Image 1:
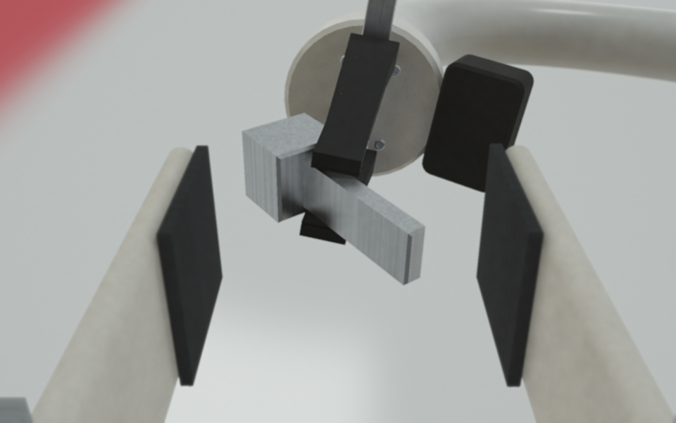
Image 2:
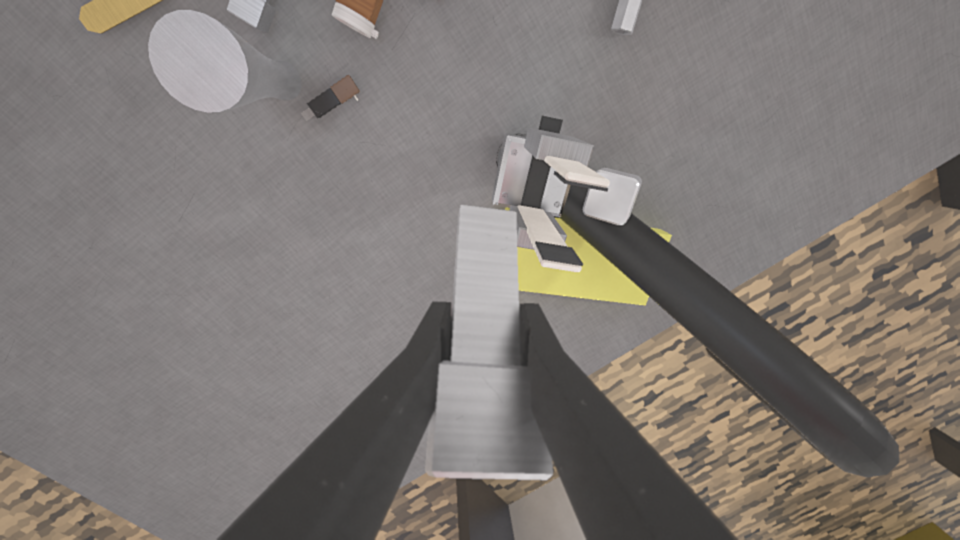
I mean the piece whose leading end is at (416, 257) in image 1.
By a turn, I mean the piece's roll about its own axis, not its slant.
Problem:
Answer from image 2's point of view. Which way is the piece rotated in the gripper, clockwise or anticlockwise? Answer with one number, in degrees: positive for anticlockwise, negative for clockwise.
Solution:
-11

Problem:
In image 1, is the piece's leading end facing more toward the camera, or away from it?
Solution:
Toward
